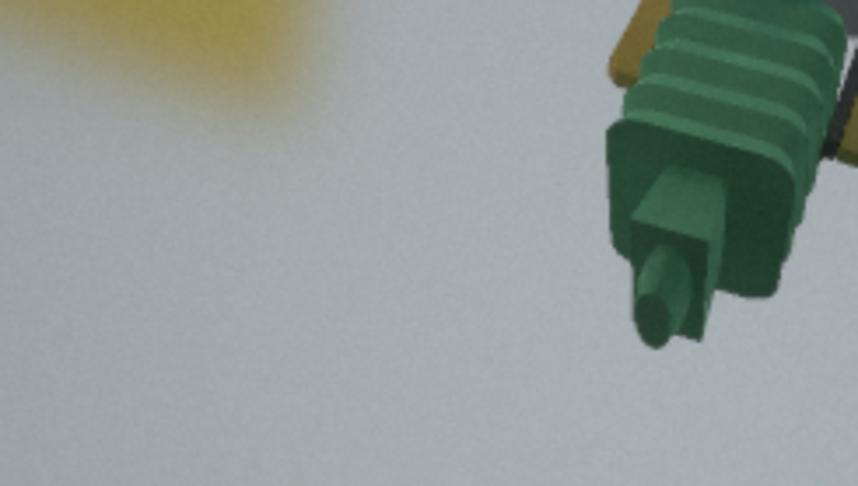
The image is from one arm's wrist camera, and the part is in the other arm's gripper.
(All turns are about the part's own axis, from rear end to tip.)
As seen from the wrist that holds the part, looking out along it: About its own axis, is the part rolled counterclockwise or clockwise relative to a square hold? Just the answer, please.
clockwise

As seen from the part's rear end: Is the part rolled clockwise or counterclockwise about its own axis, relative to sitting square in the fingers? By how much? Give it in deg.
6° clockwise

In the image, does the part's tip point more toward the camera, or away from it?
toward
